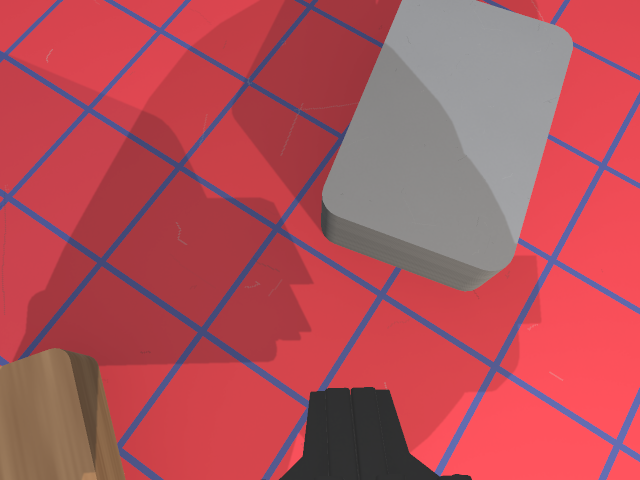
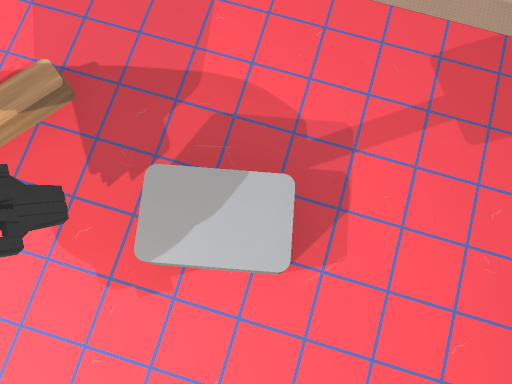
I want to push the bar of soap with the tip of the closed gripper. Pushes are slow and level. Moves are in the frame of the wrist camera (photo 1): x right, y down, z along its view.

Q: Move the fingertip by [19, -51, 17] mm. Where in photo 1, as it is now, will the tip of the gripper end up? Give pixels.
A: [406, 222]

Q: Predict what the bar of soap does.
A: It slides along with almost no turn.
